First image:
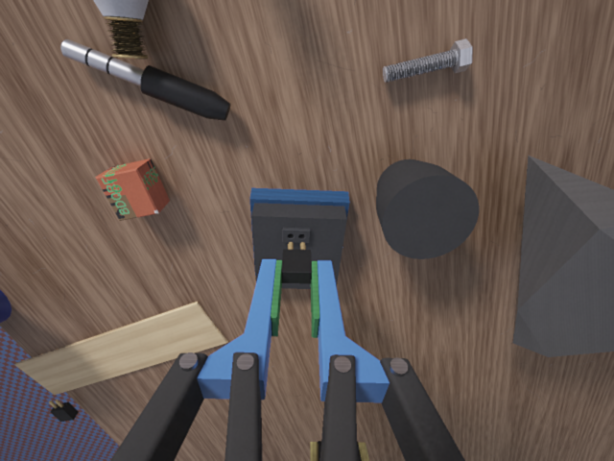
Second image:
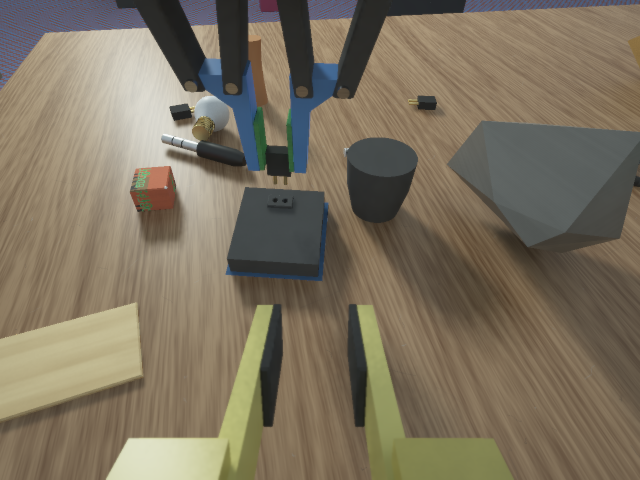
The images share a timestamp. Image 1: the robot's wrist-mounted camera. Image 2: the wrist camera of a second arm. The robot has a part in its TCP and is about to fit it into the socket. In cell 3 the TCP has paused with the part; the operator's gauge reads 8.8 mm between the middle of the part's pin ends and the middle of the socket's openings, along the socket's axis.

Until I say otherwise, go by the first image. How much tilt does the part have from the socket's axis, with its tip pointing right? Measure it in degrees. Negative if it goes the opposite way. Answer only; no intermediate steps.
-1

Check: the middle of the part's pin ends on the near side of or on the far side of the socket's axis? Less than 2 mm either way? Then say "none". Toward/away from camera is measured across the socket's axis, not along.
Near side

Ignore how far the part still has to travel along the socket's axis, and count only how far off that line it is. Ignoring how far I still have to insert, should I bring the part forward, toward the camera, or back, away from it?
I should bring it back.

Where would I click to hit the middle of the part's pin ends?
(296, 243)

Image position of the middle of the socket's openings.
(296, 236)

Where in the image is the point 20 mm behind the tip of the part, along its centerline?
(296, 276)

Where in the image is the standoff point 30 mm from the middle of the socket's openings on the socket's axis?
(294, 286)

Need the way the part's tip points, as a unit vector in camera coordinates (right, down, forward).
[-0.01, -0.57, 0.82]

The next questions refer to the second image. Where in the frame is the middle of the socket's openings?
(280, 200)

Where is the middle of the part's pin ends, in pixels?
(280, 183)

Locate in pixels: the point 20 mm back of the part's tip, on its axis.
(278, 150)

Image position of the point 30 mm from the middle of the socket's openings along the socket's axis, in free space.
(275, 154)

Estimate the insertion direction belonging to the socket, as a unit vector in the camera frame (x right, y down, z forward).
[-0.01, 0.60, 0.80]

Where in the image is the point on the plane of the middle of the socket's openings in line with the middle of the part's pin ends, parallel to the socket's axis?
(281, 195)

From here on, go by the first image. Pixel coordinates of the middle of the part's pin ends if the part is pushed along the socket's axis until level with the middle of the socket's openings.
(297, 231)
